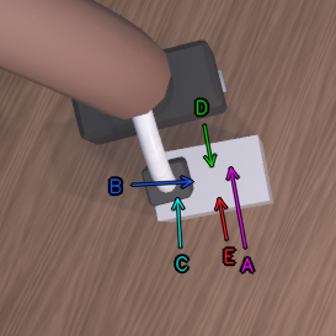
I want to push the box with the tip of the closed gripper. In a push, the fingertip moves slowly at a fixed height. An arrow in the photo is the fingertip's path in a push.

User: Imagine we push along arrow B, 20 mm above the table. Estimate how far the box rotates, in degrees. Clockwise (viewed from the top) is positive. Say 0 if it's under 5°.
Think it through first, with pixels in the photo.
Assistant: The push goes from (132, 184) to (191, 181).
In the photo, it goes mostly right.
The center of mass is at (213, 180).
The push's line passes through the center of mass.
Pushing right, through the center of mass, slides it with almost no turn.
Answer: 0
